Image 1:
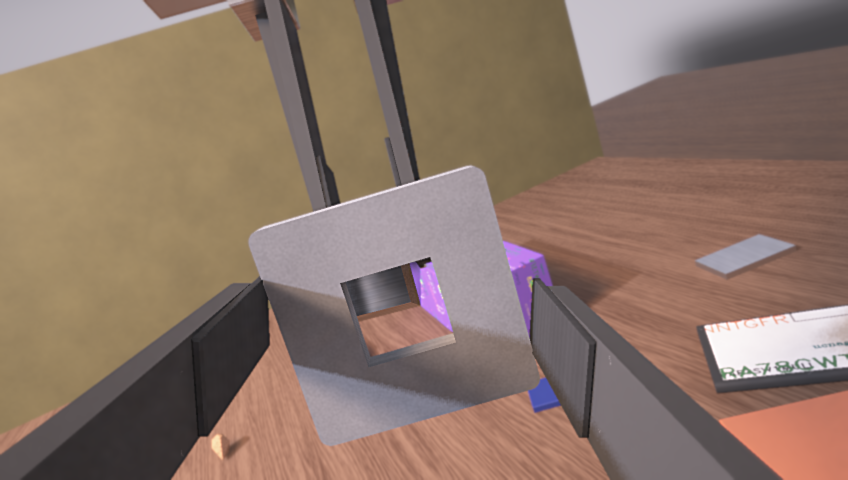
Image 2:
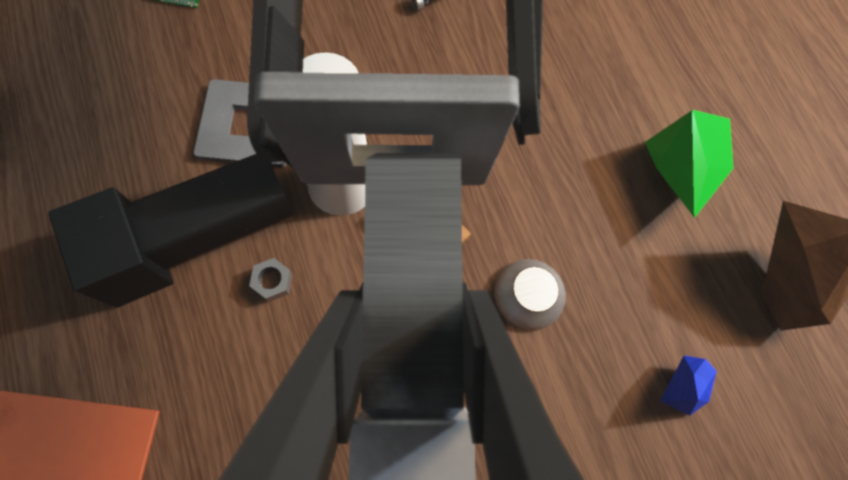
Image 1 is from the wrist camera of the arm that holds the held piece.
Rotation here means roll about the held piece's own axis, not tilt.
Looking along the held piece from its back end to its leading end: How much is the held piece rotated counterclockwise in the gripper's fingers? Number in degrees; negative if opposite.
17.4

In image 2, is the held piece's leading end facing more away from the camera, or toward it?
toward

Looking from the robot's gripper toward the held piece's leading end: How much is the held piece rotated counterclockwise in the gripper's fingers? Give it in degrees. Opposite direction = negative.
17.4
